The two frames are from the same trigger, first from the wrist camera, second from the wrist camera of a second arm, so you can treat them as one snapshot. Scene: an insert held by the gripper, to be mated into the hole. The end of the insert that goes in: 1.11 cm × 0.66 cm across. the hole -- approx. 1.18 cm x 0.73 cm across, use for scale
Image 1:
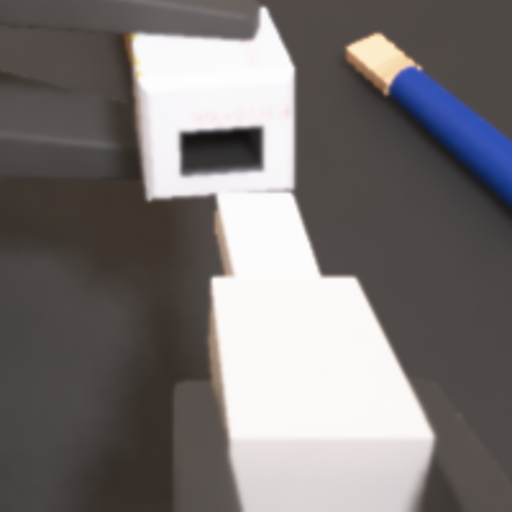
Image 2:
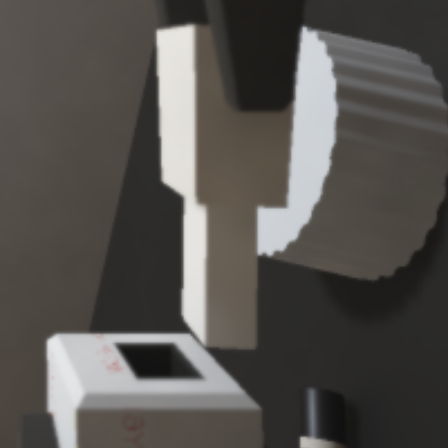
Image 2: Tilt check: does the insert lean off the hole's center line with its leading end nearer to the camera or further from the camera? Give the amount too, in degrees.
0°
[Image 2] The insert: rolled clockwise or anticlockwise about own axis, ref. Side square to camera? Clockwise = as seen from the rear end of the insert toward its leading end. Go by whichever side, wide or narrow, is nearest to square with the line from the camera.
anticlockwise
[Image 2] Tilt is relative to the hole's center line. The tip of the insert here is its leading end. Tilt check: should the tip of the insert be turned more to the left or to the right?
right
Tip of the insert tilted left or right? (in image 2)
Left
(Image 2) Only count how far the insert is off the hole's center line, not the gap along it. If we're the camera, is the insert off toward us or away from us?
away from us
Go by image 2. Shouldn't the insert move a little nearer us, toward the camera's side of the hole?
Yes
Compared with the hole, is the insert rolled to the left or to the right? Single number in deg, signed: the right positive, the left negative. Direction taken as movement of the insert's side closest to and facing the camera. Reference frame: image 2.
-4
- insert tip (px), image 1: (252, 209)
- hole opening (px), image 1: (221, 151)
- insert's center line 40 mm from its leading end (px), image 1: (322, 463)
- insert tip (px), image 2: (217, 334)
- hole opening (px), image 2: (156, 360)
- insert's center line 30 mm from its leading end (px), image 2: (220, 113)
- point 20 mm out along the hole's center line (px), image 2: (153, 205)
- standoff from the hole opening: 1.9 mm
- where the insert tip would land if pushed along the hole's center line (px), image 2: (218, 348)
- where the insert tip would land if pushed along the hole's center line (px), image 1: (250, 201)
